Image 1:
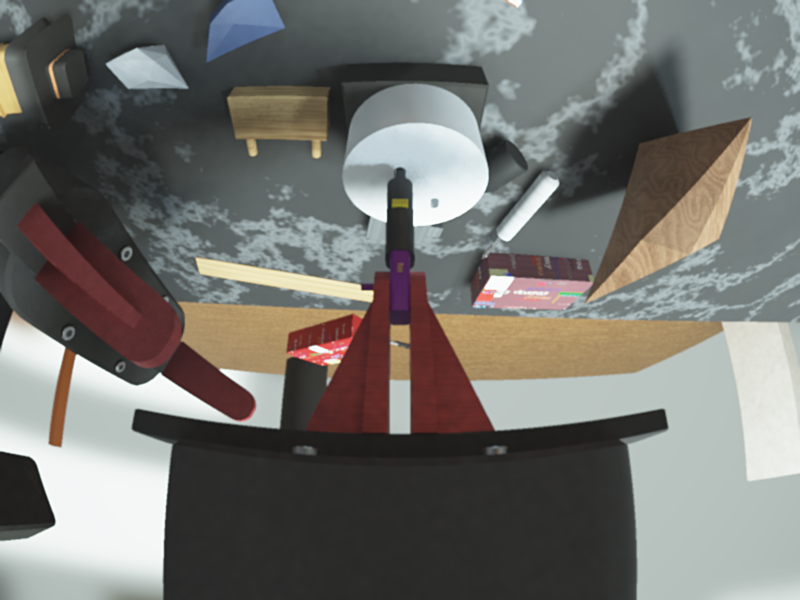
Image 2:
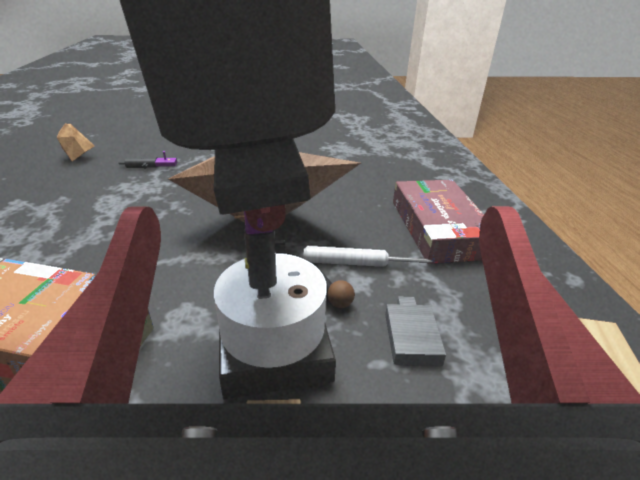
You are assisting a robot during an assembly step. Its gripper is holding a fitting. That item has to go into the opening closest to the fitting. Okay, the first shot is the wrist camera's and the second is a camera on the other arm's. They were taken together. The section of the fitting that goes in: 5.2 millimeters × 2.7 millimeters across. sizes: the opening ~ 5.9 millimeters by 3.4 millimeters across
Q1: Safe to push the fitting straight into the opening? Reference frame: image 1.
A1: Yes. It's lined up and straight, so guide it straight in.
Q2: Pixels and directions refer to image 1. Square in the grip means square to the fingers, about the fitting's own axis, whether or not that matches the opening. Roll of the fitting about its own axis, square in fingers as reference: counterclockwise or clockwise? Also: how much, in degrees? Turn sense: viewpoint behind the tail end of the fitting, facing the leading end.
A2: 0.0°
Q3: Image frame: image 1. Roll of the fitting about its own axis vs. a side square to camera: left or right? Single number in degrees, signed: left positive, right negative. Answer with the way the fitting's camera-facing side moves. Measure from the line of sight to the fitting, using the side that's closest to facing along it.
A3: 0.0
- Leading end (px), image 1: (400, 175)
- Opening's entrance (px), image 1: (400, 174)
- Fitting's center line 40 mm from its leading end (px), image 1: (400, 284)
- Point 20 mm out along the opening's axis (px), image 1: (400, 221)
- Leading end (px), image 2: (263, 294)
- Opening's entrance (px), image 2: (263, 295)
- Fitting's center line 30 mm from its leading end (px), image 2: (259, 235)
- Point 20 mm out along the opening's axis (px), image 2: (261, 257)
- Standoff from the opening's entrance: 0.6 mm
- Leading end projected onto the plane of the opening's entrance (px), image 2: (263, 295)
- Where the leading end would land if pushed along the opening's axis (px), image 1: (400, 174)
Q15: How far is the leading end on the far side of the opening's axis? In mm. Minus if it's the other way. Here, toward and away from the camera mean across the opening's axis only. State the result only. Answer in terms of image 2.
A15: 0.0
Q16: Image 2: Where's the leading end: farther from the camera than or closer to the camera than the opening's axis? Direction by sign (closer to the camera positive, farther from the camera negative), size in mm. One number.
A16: 0.0
